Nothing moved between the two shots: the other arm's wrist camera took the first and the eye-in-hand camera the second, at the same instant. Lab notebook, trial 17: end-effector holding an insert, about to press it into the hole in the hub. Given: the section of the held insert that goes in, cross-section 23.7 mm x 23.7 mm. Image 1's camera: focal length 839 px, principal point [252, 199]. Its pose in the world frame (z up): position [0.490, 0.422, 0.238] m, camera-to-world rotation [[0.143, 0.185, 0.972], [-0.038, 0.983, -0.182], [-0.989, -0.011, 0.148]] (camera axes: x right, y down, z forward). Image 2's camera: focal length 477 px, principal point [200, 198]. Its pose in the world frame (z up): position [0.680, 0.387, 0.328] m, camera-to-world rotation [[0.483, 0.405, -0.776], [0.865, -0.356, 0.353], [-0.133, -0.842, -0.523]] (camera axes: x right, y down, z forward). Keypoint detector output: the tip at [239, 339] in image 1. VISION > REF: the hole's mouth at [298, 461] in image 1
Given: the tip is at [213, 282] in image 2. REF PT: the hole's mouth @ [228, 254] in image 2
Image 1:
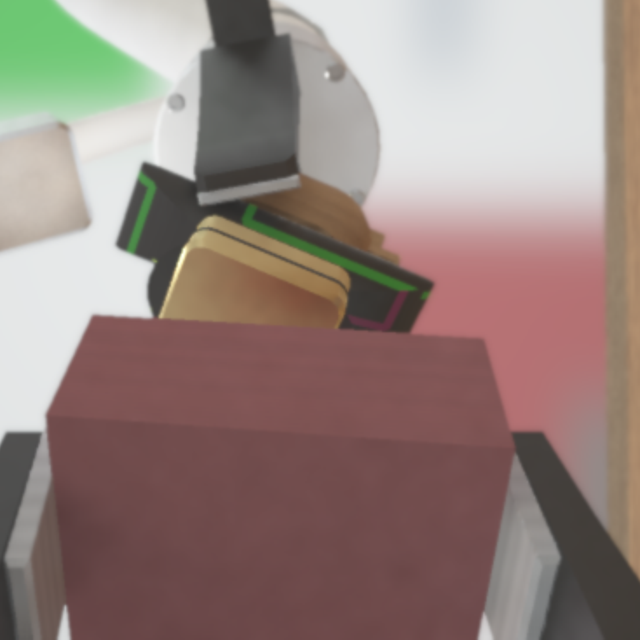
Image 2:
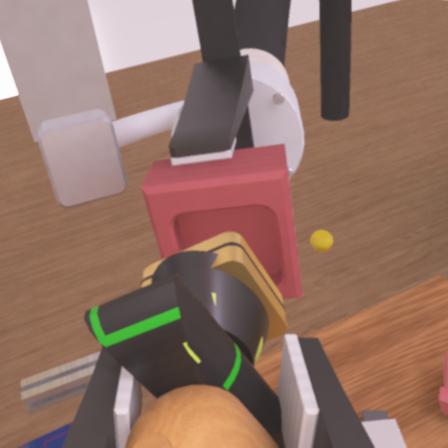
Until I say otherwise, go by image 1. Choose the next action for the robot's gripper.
Swing the insert's back end 6.1° to the left and 4.4° toward the viewer, pivoting on its tip. Twist it 18.5° clockwise, as seen from its back end. Shift the insert 9.1 mm to the right. Then push it straight in.
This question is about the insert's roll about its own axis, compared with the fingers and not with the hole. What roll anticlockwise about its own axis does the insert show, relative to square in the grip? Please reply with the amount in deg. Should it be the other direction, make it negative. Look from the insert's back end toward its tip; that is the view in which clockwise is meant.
31.6
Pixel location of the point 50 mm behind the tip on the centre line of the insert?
[290, 212]
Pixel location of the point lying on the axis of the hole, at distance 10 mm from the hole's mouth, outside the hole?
[301, 405]
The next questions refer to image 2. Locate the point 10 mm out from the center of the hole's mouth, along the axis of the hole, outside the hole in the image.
[225, 277]
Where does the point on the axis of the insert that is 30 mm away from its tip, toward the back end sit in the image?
[214, 409]
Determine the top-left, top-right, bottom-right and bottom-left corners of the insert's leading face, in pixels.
[142, 268], [234, 227], [281, 296], [195, 329]
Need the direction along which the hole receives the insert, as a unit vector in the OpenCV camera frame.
[0.12, -0.49, 0.86]
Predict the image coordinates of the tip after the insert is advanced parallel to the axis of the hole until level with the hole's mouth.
[222, 226]
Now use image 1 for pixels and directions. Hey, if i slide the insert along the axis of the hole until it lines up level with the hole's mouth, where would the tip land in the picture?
[219, 454]
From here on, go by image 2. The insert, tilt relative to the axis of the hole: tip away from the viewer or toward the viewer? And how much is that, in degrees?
Toward, 4.3°
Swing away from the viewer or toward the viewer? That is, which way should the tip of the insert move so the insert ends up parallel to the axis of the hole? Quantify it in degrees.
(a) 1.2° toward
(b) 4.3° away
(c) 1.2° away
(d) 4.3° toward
b
